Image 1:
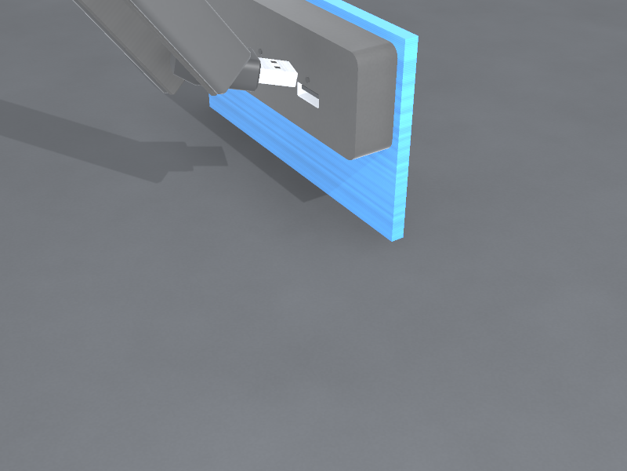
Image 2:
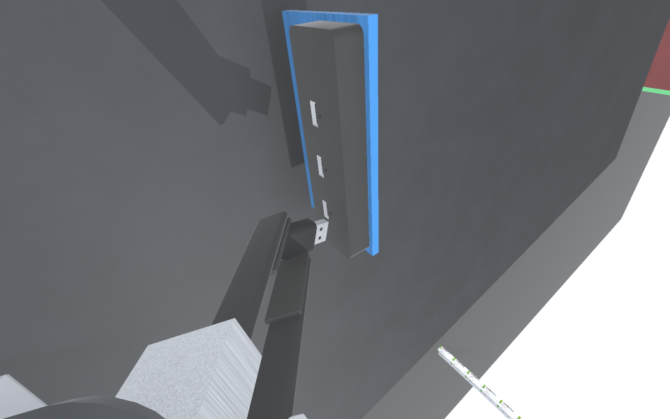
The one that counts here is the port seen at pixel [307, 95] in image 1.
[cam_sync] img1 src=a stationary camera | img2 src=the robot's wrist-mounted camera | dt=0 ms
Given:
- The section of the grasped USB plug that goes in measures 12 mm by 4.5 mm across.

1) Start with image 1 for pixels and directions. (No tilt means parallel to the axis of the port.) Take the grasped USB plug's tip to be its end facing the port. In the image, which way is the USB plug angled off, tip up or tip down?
Tip down

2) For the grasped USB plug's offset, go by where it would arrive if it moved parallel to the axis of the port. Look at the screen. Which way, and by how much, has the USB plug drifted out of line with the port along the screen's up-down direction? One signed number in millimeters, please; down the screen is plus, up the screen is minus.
-7 mm

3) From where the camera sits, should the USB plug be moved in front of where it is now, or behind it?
behind

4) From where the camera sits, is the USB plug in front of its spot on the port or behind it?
in front

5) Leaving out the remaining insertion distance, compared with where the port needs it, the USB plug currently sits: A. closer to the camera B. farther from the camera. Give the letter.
A

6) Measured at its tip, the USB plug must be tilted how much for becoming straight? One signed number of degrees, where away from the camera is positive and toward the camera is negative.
+13°

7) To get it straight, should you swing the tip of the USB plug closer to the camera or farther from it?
farther
